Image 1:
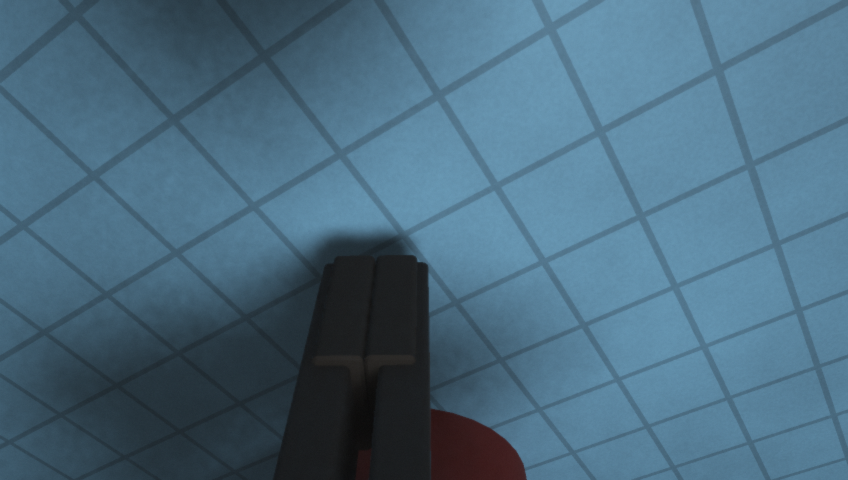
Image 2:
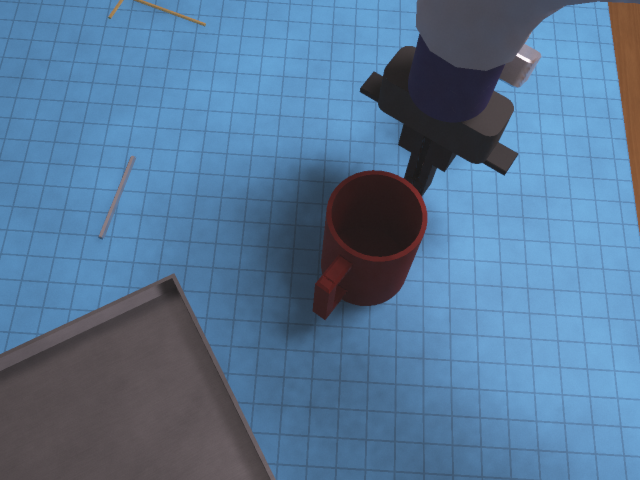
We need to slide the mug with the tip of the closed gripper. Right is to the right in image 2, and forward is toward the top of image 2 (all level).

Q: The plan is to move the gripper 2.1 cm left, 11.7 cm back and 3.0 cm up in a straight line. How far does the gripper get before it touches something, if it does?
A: About 3.9 cm
